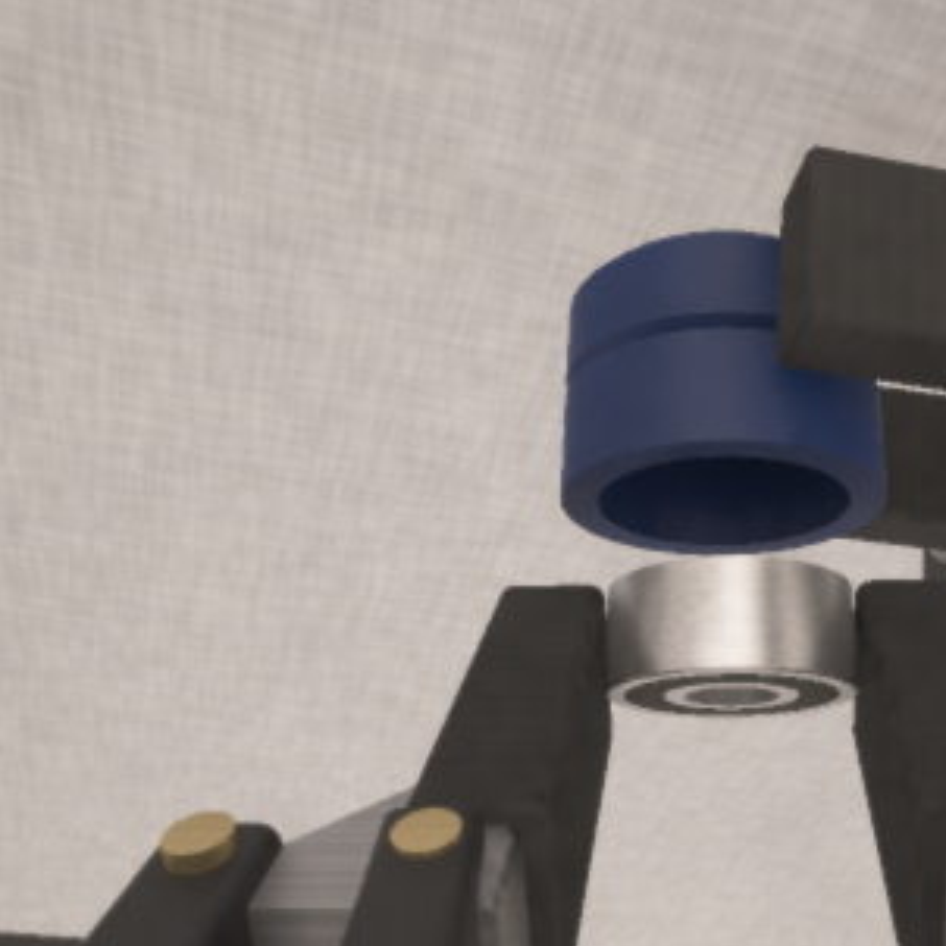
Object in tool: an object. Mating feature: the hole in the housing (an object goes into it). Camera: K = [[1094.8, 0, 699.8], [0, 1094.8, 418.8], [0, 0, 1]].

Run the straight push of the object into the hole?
Not yet. Shift the object 3.9 mm toward the camera. Then push it straight in.
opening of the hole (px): (723, 505)
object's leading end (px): (729, 593)
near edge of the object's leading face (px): (729, 556)
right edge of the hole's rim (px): (849, 503)
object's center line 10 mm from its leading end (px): (731, 690)
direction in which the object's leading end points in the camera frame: [-0.01, -0.91, 0.42]
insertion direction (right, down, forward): [-0.01, -0.91, 0.42]
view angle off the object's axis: 74°
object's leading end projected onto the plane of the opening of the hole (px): (728, 517)
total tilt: 0°
